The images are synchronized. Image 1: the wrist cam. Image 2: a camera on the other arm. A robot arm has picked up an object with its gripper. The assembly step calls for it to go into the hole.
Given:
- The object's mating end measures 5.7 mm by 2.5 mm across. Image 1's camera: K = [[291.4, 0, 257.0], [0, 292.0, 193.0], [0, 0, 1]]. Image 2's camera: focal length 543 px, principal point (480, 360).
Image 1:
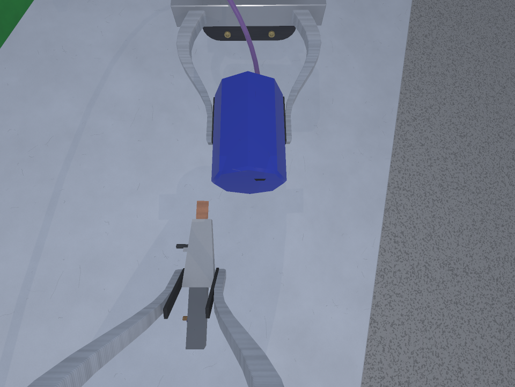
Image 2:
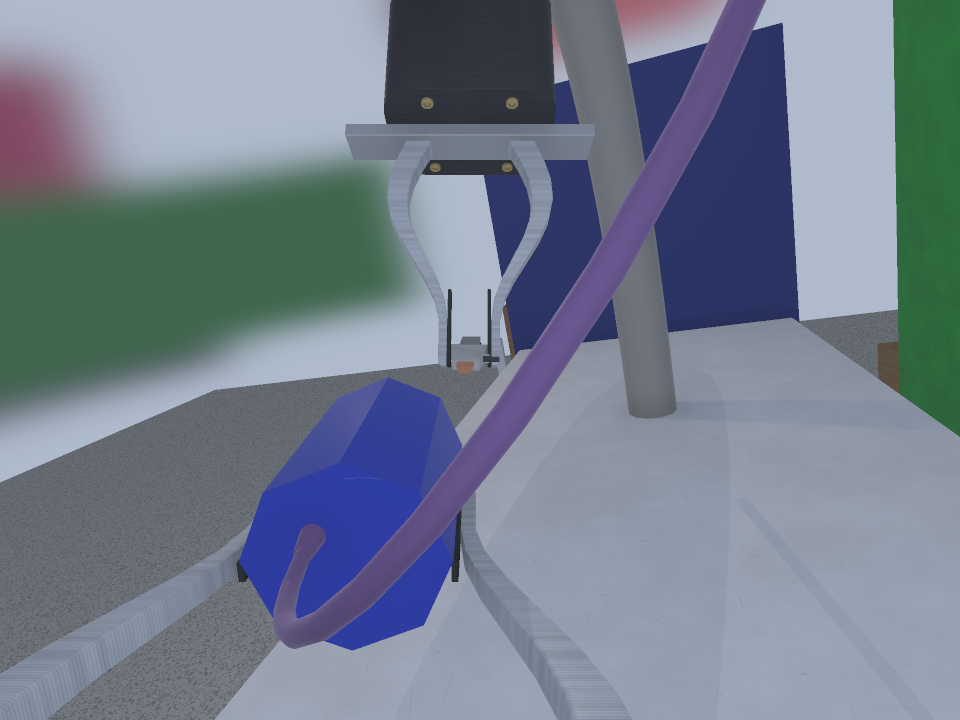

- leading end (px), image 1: (203, 201)
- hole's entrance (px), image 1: (260, 179)
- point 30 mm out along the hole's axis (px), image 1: (260, 235)
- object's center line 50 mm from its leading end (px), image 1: (197, 311)
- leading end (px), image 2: (464, 369)
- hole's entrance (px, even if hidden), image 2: (370, 425)
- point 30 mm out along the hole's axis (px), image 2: (387, 394)
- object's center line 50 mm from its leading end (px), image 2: (470, 347)
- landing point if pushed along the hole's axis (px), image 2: (463, 384)
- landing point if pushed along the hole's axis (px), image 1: (204, 171)
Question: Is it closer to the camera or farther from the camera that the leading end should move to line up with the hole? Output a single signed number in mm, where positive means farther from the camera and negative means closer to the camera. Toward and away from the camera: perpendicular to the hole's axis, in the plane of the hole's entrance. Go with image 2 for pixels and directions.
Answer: +21
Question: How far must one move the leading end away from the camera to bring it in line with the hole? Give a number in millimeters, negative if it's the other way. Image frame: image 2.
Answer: +21
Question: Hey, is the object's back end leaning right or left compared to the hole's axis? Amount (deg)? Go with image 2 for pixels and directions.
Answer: right, 2.8°
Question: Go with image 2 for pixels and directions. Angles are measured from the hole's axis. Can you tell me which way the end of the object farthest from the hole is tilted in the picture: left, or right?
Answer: Right
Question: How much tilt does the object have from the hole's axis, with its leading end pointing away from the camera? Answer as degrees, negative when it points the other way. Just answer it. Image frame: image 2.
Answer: -4.6
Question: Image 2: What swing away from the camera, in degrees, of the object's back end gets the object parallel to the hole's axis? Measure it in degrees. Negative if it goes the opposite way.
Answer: -4.6
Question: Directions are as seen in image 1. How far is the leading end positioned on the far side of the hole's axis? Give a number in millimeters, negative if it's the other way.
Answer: -11
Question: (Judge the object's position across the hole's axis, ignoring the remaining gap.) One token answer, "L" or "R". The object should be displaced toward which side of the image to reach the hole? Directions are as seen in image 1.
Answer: R
